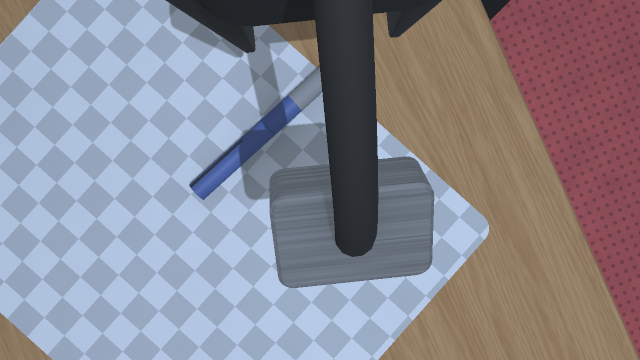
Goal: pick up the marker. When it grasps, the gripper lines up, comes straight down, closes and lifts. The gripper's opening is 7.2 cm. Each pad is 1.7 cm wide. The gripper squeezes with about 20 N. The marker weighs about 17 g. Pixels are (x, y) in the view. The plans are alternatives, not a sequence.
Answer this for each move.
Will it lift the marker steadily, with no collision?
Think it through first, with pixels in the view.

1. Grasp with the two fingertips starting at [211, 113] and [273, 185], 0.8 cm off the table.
Way in: clear.
The fingers overlap it by 0.8 cm from their tips.
Width at the pads: 1.5 cm
Once gripped, the pads press on it about 5° from head-on.
Weight: about 17 g
Center of mass: [265, 129], 2.3 cm horizontally from the middle of where it's gripped
The pads can hold that.
Answer: Yes

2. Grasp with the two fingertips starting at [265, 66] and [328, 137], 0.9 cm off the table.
Way in: clear.
The fingers overlap it by 0.8 cm from their tips.
Width at the pads: 1.5 cm
Once gripped, the pads press on it about 5° from head-on.
Weight: about 17 g
Center of mass: [265, 129], 3.1 cm horizontally from the middle of where it's gripped
The pads can hold that.
Answer: Yes

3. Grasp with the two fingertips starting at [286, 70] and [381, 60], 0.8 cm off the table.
Way in: clear.
The fingers overlap it by 0.9 cm from their tips.
They only catch its edge, so the first finger pushes it aside.
Answer: No

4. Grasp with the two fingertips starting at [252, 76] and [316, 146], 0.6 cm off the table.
Way in: clear.
The fingers overlap it by 1.0 cm from their tips.
Width at the pads: 1.5 cm
Once gripped, the pads press on it head-on.
Weight: about 17 g
Center of mass: [265, 129], 2.0 cm horizontally from the middle of where it's gripped
The pads can hold that.
Answer: Yes

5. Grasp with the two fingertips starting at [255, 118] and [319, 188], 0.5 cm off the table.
Way in: clear.
The fingers overlap it by 1.1 cm from their tips.
Width at the pads: 1.5 cm
Once gripped, the pads press on it head-on.
Weight: about 17 g
Center of mass: [265, 129], 0.0 cm horizontally from the middle of where it's gripped
The pads can hold that.
Answer: Yes

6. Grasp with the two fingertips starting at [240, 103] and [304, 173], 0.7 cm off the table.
Way in: clear.
The fingers overlap it by 0.9 cm from their tips.
Width at the pads: 1.5 cm
Once gripped, the pads press on it head-on.
Weight: about 17 g
Center of mass: [265, 129], 0.1 cm horizontally from the middle of where it's gripped
The pads can hold that.
Answer: Yes
